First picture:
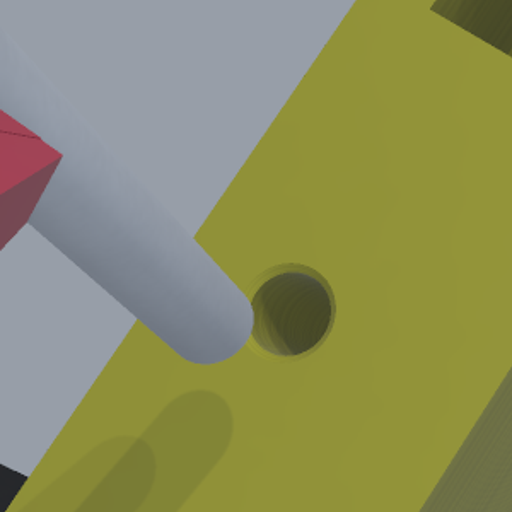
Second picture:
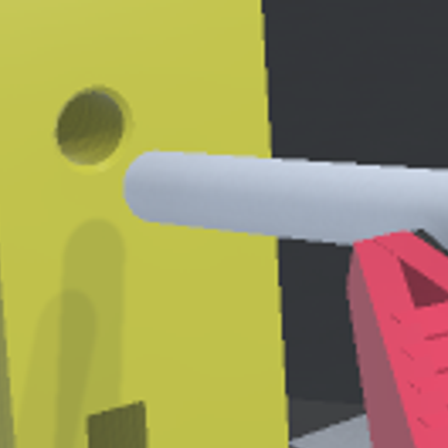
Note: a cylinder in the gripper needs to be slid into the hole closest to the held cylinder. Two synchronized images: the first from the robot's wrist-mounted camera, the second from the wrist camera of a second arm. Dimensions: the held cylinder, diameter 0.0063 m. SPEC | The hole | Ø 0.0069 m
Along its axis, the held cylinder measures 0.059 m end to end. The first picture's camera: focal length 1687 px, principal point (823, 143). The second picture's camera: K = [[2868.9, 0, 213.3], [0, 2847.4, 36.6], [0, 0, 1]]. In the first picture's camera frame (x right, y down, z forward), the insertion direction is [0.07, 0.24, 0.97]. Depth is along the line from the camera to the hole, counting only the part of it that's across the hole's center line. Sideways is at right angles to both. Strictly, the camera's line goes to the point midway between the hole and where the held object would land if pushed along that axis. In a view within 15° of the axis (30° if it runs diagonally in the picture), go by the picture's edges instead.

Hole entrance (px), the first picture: (286, 312)
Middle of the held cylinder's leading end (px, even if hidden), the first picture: (213, 325)
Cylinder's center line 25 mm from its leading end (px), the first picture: (93, 208)
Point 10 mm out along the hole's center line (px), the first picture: (237, 293)
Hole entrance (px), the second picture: (93, 130)
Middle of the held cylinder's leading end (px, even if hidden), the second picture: (151, 186)
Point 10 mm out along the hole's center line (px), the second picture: (147, 154)
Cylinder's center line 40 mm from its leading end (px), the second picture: (404, 209)
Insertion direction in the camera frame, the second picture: [-0.51, -0.18, 0.84]
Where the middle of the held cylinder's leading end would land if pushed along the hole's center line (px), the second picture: (95, 160)
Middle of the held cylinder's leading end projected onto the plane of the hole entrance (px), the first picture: (266, 343)

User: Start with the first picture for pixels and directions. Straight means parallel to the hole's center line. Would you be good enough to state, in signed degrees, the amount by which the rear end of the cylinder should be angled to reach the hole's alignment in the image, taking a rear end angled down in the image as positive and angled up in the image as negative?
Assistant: +10°

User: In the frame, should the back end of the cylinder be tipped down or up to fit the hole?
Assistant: down

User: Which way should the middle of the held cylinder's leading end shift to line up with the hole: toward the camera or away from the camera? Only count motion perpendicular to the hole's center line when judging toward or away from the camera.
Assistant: Toward

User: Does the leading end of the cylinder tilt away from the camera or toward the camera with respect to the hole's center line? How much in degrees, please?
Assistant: Away, 3°

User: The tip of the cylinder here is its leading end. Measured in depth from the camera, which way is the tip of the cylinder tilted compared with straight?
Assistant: Away from the camera

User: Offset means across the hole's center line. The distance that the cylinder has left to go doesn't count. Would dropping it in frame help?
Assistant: No

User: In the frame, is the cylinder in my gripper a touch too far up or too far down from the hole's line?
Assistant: down

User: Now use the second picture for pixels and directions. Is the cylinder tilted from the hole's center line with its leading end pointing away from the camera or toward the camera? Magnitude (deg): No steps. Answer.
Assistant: Away, 6°
